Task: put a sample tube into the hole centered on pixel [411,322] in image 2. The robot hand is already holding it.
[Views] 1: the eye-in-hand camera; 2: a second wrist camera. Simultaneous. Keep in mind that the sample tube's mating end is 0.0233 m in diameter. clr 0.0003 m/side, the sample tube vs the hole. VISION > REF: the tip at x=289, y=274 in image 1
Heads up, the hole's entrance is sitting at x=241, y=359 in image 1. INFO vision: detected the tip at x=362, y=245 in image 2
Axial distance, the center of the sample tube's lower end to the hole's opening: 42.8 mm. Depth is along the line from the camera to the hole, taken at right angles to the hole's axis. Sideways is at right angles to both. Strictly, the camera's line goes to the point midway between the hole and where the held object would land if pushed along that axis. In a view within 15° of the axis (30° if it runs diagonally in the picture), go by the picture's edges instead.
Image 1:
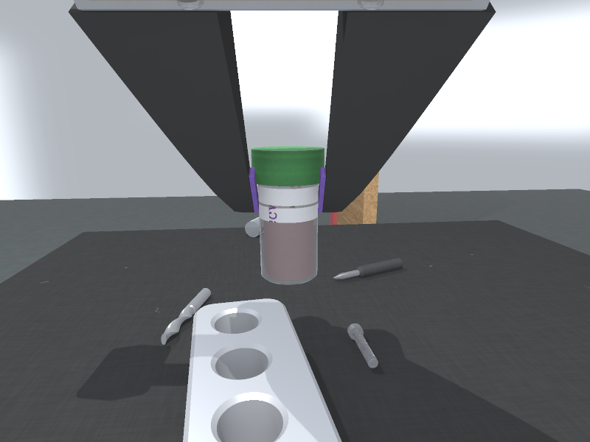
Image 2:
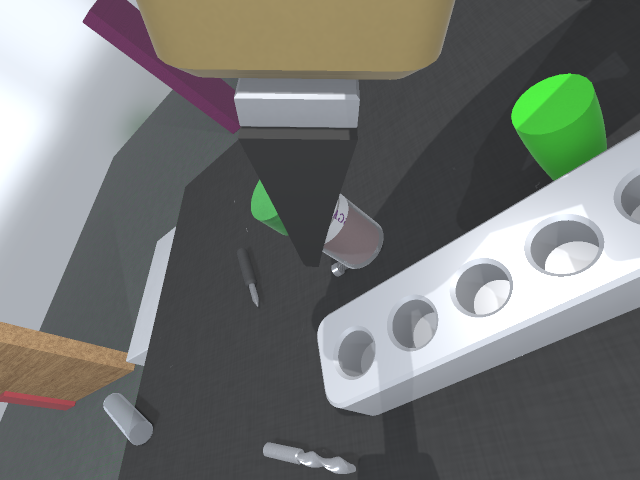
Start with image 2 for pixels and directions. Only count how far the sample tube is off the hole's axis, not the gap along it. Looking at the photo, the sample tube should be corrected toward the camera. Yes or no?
Yes
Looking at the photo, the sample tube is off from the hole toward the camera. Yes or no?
No
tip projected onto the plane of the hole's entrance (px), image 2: x=412, y=279
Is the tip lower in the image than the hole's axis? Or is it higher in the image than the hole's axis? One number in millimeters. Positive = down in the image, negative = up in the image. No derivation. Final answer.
-17.9
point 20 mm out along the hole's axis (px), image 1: x=240, y=319
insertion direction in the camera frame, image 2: [0.66, 0.43, 0.61]
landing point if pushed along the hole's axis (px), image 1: x=289, y=363
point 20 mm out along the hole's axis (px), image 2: x=388, y=309
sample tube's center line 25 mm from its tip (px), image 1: x=288, y=216
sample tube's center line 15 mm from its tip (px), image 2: x=341, y=230
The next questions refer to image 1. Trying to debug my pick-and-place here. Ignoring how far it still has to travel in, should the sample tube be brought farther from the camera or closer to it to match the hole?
Farther
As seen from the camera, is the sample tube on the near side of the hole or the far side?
near
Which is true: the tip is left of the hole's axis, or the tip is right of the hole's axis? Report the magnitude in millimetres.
21.3 mm right
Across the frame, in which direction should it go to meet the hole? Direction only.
left
